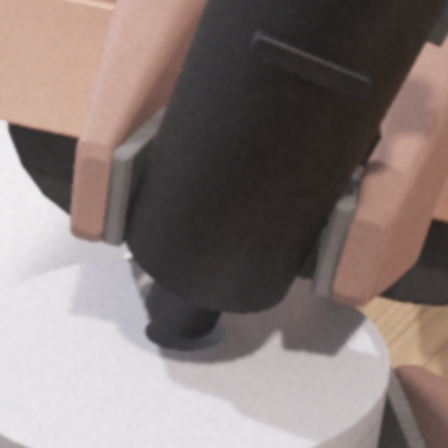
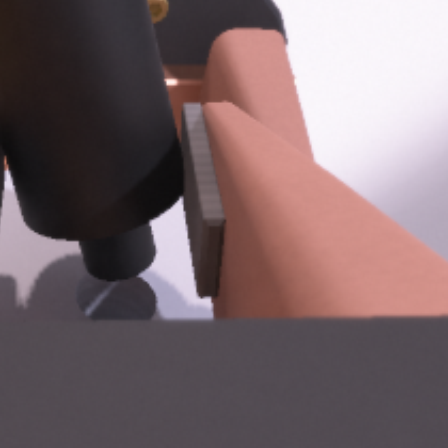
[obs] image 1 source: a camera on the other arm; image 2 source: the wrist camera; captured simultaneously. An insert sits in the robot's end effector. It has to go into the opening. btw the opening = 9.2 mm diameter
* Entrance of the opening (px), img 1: (185, 331)
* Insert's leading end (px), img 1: (179, 313)
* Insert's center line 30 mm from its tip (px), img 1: (298, 55)
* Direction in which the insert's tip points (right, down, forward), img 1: [-0.32, 0.68, 0.66]
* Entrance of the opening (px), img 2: (116, 297)
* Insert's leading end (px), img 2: (121, 260)
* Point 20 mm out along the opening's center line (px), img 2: (148, 150)
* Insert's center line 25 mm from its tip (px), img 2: (67, 52)
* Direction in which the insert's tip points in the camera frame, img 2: [0.22, 0.90, 0.39]
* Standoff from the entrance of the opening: 0.0033 m
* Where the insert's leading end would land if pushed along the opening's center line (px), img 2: (116, 282)
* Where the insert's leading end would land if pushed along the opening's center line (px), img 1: (179, 340)
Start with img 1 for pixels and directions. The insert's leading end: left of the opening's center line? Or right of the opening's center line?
Left
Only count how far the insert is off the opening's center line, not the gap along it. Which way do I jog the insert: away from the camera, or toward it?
away
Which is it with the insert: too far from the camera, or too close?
Too close to the camera, 2.3 mm.
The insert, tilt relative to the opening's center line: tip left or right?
Left
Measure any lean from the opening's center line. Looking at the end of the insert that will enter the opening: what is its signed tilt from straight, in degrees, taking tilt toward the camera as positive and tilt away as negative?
-14°
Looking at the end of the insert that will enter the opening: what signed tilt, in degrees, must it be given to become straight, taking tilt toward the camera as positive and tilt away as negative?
14°
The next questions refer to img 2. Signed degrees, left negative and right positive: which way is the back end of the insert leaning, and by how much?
-23°
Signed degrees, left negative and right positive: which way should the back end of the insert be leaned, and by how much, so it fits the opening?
+23°
